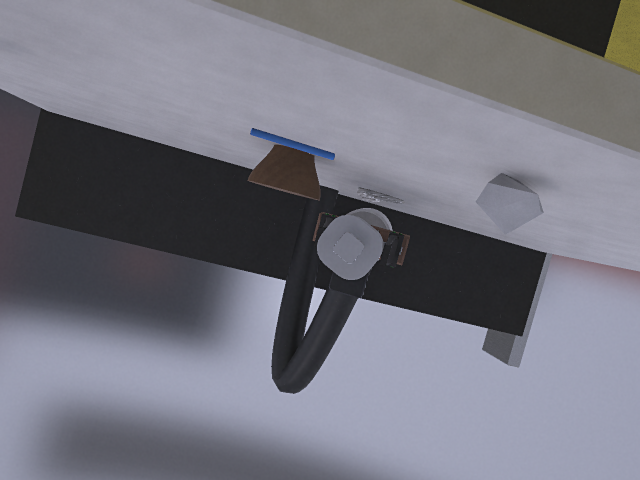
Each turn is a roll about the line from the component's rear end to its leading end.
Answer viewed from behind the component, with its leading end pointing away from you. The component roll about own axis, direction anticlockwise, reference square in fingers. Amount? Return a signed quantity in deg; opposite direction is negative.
24

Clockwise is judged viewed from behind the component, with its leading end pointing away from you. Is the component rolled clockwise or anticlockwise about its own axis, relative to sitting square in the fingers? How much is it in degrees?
24° anticlockwise

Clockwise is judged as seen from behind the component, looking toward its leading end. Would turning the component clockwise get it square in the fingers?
yes

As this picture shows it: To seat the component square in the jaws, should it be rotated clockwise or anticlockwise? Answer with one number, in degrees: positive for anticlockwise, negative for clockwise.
24
